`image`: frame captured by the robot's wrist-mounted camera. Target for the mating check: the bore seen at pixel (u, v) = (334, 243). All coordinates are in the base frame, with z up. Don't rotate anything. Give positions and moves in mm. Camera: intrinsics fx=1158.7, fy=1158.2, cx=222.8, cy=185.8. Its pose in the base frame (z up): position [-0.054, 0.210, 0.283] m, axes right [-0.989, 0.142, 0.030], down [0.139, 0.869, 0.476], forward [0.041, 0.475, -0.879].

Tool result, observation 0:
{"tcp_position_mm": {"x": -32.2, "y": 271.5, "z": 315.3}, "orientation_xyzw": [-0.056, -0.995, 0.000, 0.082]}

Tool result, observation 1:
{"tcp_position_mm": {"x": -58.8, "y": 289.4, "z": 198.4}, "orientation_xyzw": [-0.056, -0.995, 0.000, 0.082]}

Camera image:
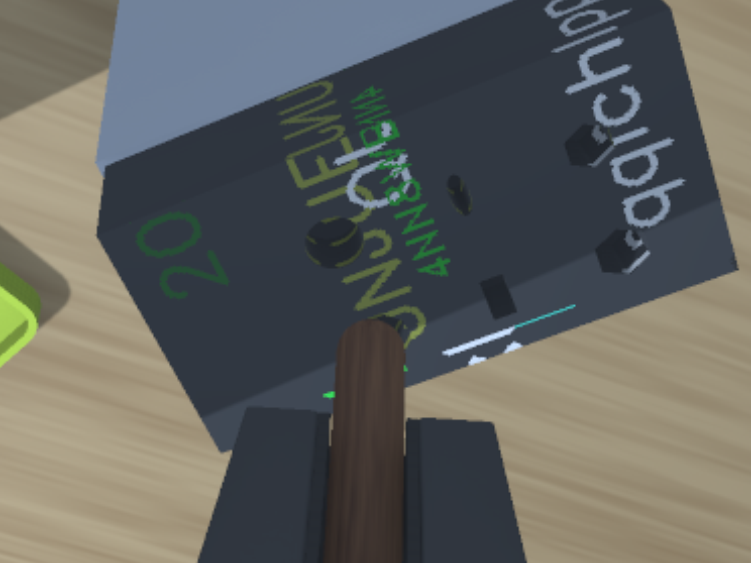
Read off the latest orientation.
[-0.056, -0.995, 0.000, 0.082]
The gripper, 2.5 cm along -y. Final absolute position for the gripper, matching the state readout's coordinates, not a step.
{"x": -58.8, "y": 264.4, "z": 198.4}
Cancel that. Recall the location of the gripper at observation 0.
{"x": -32.2, "y": 271.5, "z": 315.3}
